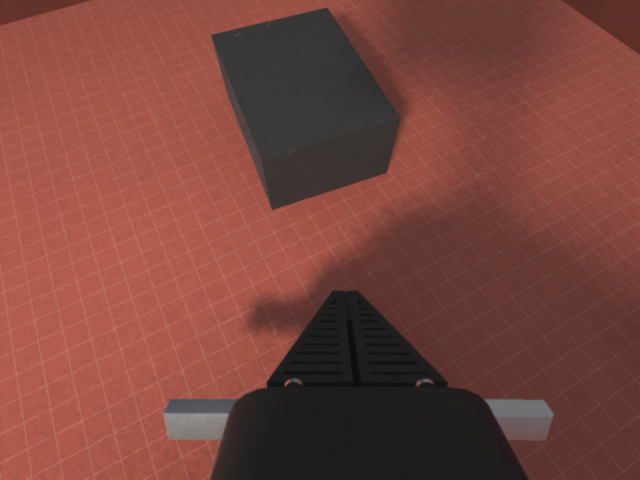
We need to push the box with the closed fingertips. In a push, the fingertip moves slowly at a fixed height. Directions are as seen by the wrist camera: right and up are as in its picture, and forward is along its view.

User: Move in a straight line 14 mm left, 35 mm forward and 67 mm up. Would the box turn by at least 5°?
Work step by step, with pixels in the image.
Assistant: The push goes from (344, 309) to (314, 165).
In the image, it goes mostly up.
The center of mass is at (300, 105). Projected to the push's height, it's at (301, 120).
The push's line passes through the center of mass.
Pushing up, through the center of mass, slides it with almost no turn.
Answer: No
